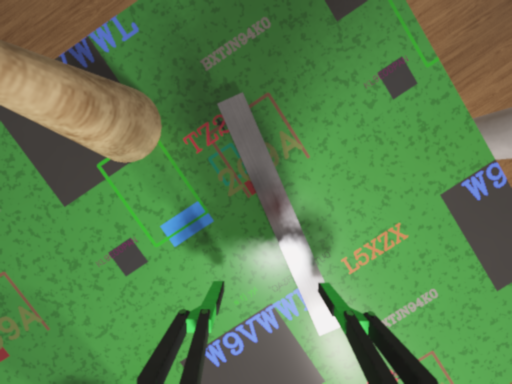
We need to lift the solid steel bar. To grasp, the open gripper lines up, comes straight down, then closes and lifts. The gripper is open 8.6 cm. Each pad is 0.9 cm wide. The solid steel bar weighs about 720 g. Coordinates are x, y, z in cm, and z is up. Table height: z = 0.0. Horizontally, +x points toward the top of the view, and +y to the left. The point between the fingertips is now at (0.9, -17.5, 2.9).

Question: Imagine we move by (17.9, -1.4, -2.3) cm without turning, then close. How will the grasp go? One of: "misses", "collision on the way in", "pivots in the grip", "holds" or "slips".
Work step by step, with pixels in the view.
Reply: Open fingertips: (240, 96) and (327, 99)
Their height above the table: 0.6 cm
Way in: a finger hits the solid steel bar at (239, 93).
Answer: collision on the way in
